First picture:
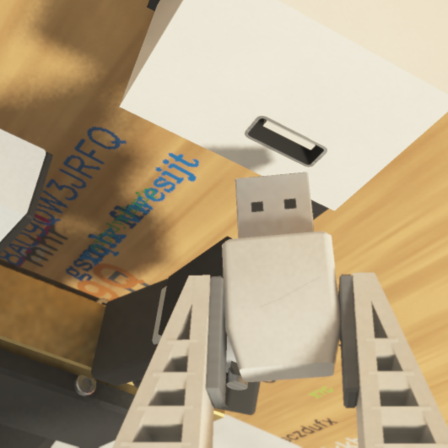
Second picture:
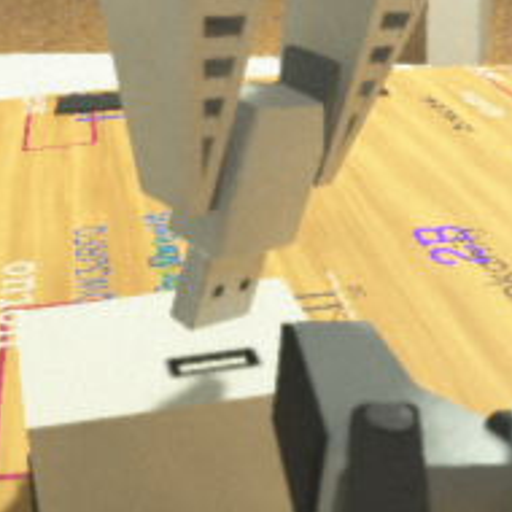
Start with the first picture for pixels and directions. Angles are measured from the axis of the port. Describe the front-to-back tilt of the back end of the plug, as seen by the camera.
Leaning away from the camera
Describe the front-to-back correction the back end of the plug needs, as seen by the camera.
Leaning toward the camera
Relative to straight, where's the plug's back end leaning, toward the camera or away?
It's leaning away from the camera.
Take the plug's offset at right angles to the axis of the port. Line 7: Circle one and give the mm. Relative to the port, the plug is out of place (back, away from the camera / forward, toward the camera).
Back, away from the camera, 1.1 mm
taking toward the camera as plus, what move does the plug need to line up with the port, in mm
+1.1 mm
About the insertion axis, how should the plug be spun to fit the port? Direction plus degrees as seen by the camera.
CW 33°
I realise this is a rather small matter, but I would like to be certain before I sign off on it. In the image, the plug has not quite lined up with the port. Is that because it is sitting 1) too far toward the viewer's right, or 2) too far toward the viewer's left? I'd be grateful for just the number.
2
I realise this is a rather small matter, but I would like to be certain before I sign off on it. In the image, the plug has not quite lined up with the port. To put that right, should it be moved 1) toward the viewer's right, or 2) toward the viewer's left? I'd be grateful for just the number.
1
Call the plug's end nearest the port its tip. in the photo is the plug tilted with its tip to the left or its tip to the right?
left
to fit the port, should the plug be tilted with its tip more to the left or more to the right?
right
